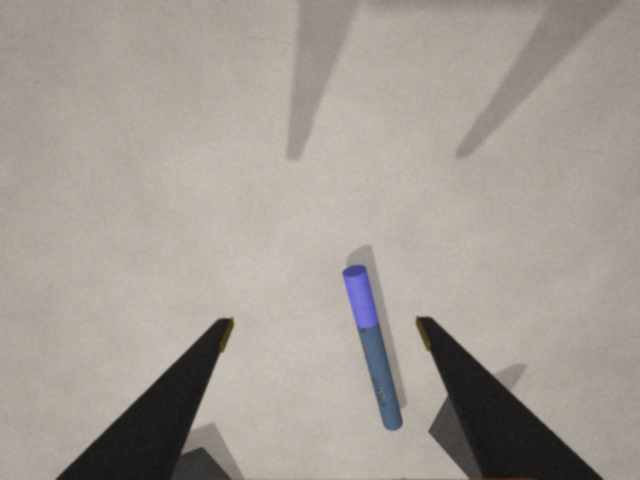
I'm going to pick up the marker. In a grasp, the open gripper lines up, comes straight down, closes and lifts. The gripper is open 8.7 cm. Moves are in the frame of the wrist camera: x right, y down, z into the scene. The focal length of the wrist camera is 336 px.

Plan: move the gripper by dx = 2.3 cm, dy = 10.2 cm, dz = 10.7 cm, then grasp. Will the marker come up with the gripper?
Yes
